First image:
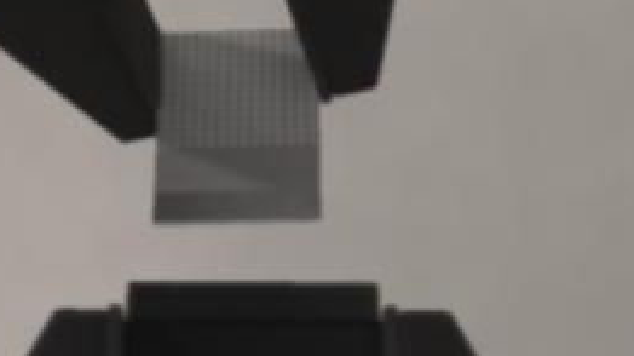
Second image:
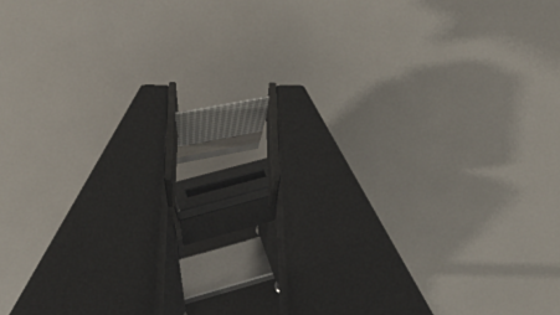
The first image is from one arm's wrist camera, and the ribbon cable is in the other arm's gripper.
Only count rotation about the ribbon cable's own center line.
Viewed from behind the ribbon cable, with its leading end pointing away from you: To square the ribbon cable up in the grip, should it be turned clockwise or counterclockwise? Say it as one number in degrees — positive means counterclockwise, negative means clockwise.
-13
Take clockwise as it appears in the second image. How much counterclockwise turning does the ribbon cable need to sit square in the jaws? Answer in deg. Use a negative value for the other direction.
-13
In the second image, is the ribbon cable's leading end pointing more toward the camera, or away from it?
Away
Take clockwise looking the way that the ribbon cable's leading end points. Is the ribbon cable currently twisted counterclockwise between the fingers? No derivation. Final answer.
Yes
